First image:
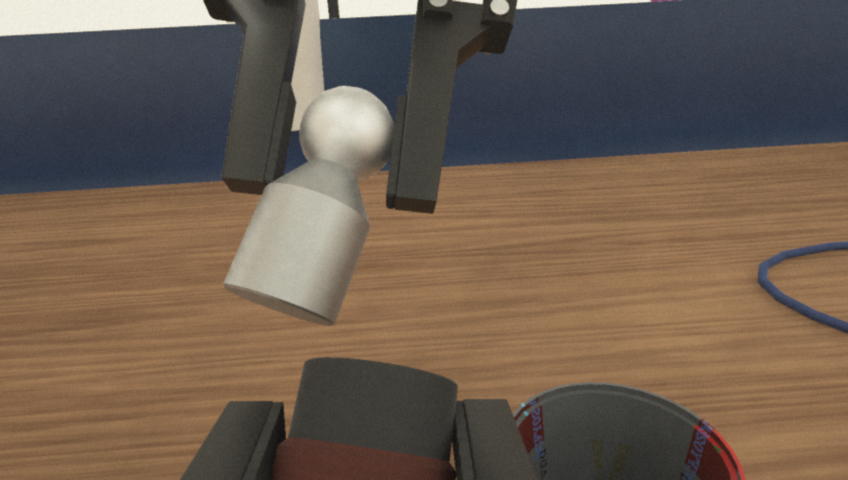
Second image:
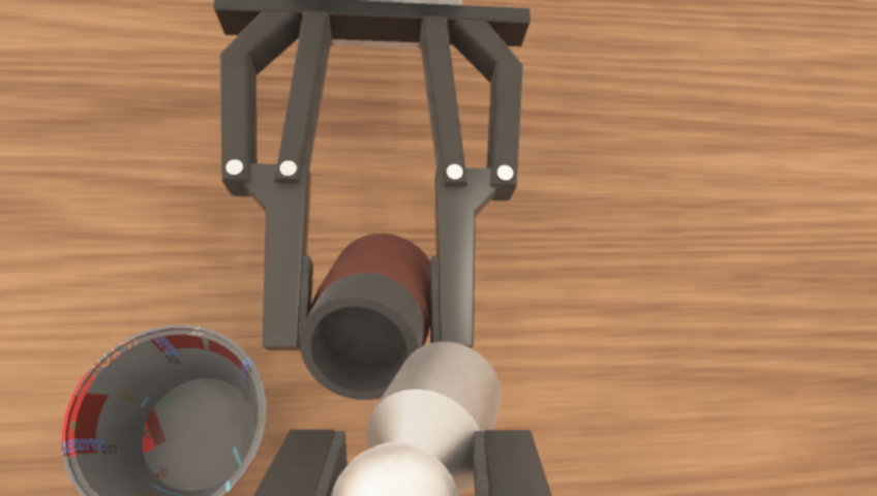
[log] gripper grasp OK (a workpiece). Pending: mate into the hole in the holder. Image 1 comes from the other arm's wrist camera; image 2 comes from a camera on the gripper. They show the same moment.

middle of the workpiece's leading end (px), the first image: (279, 307)
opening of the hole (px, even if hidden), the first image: (381, 374)
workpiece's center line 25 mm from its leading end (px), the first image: (320, 203)
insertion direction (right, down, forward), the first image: [-0.14, 0.92, -0.38]
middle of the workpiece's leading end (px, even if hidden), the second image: (449, 389)
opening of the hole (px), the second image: (358, 350)
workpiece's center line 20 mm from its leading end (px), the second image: (428, 435)
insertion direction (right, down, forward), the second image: [0.07, -0.35, 0.93]
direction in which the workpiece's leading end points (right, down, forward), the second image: [0.24, -0.25, 0.94]
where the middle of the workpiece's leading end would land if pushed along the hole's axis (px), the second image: (451, 363)
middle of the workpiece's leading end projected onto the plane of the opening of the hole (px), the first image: (266, 359)

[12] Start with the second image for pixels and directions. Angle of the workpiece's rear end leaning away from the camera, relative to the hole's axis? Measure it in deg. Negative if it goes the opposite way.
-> -3.4

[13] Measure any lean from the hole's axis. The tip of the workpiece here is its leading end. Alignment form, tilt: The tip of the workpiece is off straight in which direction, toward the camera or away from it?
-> The tip is off straight by 3.4° away from the camera.

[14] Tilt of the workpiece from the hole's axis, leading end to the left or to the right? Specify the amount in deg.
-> right, 10.5°

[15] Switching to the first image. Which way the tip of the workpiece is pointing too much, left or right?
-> It points too much to the left.

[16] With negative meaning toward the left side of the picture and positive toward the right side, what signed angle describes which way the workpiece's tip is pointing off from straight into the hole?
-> -8.7°
